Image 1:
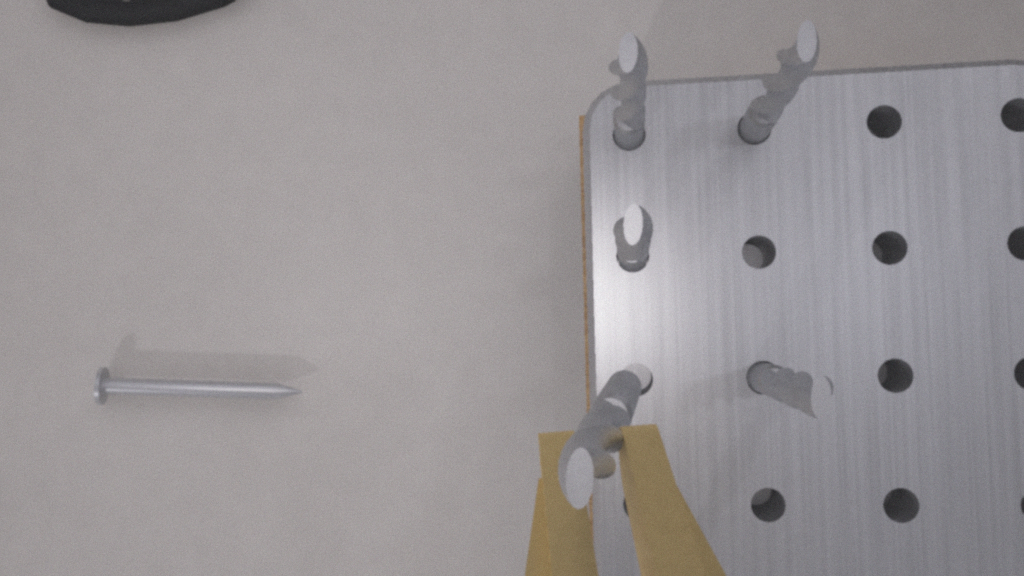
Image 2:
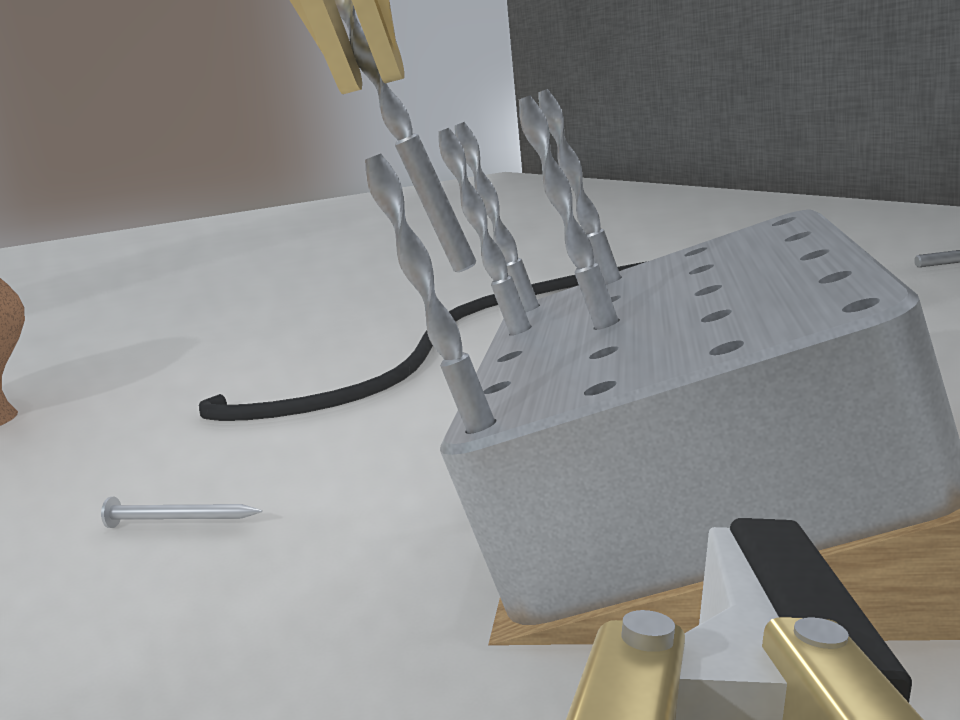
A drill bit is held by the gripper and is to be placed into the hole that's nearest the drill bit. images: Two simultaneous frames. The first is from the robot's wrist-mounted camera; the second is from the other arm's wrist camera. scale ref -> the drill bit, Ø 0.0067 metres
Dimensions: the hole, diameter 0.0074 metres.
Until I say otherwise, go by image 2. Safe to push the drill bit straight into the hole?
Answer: Not yet. Swing the drill bit's tail end 4° to the right and 3° further from the camera, pivoting on its leading end. Move the drill bit 0.24 cm to the right. Then push it straight in.
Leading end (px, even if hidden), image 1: (624, 386)
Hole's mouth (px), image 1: (636, 379)
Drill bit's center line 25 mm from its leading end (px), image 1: (615, 404)
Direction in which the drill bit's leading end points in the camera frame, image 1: [0.19, -0.01, 0.98]
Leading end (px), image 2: (466, 268)
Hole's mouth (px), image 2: (509, 356)
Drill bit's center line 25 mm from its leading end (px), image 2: (425, 181)
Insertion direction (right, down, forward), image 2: [0.36, 0.91, 0.22]
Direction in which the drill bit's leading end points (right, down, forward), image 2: [0.41, 0.87, 0.26]
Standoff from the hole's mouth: 2.66 cm
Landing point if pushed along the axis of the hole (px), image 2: (501, 359)
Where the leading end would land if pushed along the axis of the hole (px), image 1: (625, 379)

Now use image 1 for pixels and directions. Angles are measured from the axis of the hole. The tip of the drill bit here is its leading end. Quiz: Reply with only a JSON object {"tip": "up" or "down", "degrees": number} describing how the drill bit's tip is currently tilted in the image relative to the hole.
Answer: {"tip": "up", "degrees": 3}

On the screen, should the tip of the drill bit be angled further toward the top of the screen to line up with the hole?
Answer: No

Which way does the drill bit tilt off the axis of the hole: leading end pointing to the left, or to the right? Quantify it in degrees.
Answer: 3° right

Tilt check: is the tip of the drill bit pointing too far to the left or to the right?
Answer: right
